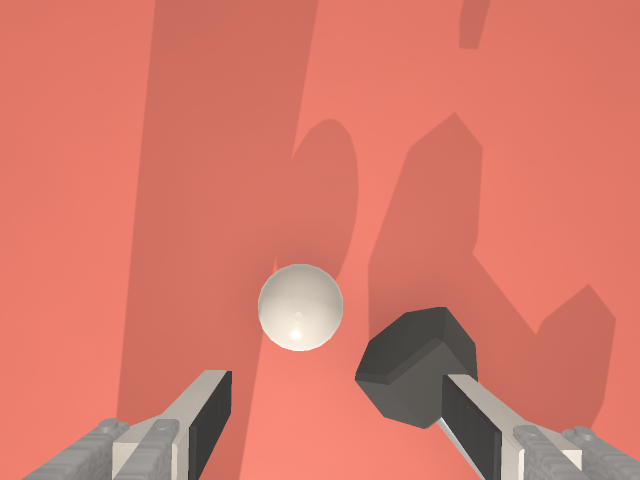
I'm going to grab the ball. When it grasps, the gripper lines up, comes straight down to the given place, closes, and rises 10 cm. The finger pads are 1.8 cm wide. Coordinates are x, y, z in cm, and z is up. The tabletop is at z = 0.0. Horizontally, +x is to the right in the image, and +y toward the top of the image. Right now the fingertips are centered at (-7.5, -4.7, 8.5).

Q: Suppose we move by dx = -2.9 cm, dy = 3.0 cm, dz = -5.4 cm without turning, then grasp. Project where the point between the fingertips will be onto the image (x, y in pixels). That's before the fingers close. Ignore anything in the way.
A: (281, 296)

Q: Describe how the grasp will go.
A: It's held firmly, and lifts cleanly.
